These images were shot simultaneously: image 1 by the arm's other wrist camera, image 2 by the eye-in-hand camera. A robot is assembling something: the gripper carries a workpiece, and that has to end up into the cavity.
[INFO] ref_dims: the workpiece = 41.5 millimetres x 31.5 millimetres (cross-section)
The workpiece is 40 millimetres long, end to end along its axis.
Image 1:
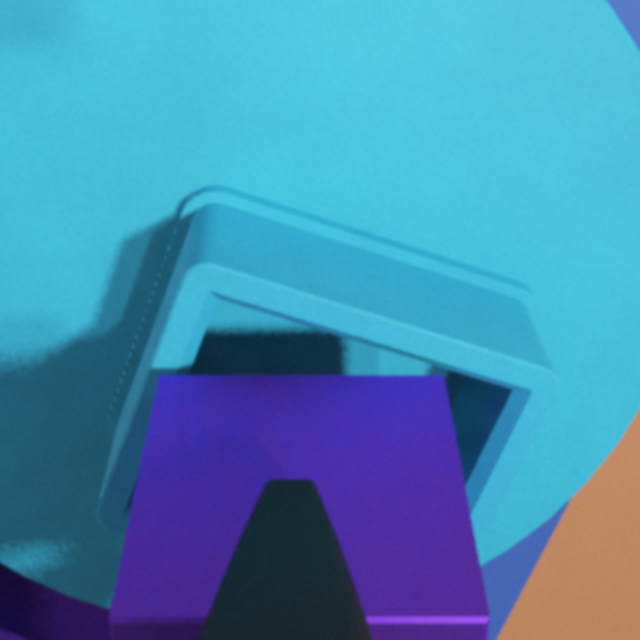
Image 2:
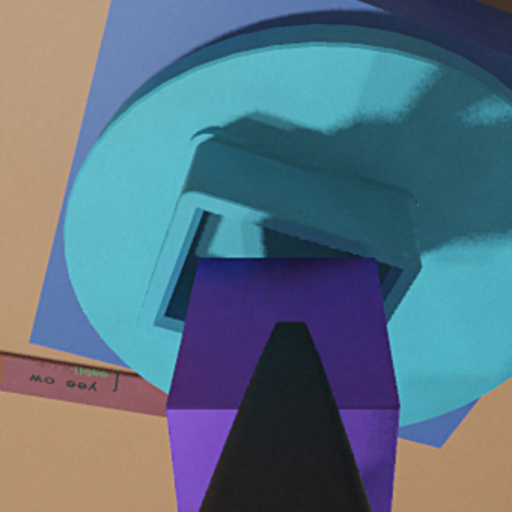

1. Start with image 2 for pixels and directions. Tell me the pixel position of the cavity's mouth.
(273, 298)
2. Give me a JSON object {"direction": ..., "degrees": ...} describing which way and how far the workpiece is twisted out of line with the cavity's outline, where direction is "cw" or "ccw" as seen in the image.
{"direction": "ccw", "degrees": 20}
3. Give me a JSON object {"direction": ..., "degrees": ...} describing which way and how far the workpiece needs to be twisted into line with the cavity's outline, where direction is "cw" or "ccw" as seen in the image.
{"direction": "cw", "degrees": 20}
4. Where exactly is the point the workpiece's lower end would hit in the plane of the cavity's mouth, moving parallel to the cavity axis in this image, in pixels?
(288, 301)
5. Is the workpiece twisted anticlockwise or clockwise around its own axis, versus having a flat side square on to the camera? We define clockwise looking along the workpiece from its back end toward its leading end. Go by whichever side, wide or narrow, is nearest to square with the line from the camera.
Anticlockwise
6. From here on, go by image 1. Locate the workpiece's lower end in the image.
(301, 457)
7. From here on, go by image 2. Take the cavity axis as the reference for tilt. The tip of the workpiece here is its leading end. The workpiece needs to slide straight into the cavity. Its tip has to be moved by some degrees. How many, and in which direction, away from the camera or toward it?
5 degrees, toward the camera.
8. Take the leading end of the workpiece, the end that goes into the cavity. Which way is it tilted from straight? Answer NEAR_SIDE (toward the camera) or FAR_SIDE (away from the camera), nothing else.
FAR_SIDE
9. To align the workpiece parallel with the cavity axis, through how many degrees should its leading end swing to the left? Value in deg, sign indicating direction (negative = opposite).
-1
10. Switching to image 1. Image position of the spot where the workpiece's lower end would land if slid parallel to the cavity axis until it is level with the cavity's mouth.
(301, 448)
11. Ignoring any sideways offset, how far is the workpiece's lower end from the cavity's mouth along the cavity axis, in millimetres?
2.0 mm
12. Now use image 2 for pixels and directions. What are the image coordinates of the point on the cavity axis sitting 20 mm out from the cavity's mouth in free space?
(267, 370)
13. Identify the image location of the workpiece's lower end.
(288, 307)
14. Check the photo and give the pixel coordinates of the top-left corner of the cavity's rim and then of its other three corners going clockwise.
(202, 215), (393, 272), (335, 369), (161, 322)
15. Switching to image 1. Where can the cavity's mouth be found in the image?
(324, 453)
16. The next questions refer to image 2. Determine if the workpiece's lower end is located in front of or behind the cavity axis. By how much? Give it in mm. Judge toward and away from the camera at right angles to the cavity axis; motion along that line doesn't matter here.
0.7 mm behind
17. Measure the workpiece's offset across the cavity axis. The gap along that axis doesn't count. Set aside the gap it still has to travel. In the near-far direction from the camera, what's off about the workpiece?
It's too far from the camera.
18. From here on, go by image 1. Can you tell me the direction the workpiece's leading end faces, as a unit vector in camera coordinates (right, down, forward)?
[0.00, -0.37, 0.93]
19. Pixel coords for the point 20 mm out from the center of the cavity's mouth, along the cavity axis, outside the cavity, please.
(331, 553)
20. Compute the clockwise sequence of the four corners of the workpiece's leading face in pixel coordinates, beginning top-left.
(162, 375), (440, 375), (430, 532), (172, 532)
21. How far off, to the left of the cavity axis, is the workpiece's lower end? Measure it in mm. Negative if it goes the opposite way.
+3.6
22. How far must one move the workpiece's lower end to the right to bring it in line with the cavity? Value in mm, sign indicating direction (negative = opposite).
+3.6
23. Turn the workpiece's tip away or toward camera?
away
